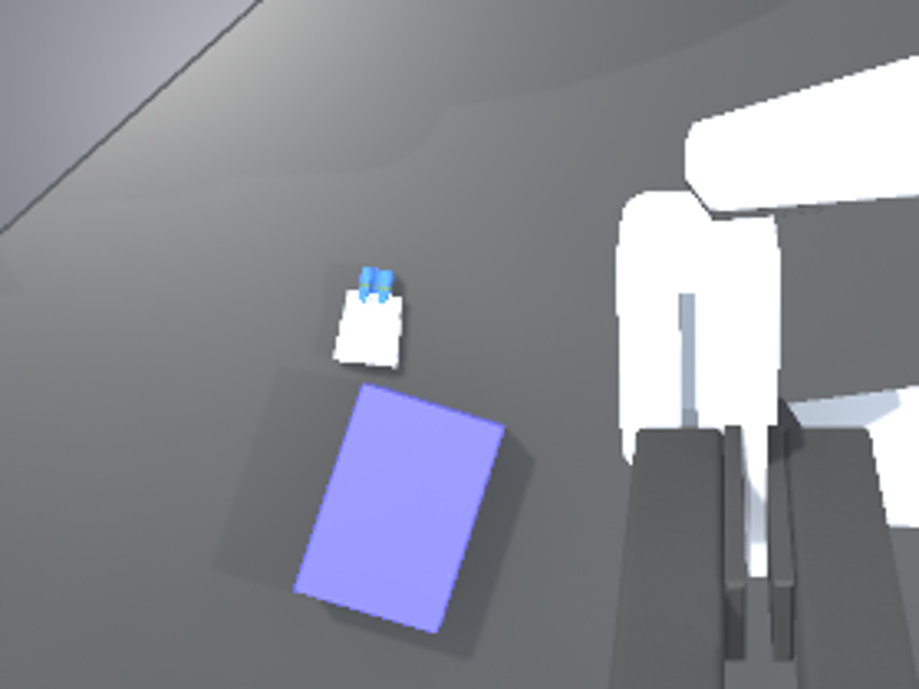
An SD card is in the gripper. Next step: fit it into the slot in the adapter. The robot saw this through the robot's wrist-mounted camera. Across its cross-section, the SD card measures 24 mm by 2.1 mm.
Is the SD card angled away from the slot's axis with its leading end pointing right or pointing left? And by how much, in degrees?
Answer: Left, 3 deg

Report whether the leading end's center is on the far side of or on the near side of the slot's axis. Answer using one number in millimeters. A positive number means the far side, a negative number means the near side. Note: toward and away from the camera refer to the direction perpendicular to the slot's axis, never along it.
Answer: 0.4

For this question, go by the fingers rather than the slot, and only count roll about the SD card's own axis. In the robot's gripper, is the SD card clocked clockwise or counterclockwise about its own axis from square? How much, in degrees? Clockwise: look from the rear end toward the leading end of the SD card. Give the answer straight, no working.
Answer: 0 deg

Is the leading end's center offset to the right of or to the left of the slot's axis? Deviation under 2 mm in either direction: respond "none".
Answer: Right

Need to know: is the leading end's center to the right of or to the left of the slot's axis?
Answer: Right
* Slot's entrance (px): [688, 372]
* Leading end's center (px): [738, 378]
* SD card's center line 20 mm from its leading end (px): [750, 445]
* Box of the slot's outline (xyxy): [678, 291, 697, 449]
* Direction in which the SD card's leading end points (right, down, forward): [-0.06, -0.36, 0.93]
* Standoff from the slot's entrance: 1.7 mm
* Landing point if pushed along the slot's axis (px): [738, 373]
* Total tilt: 3 deg
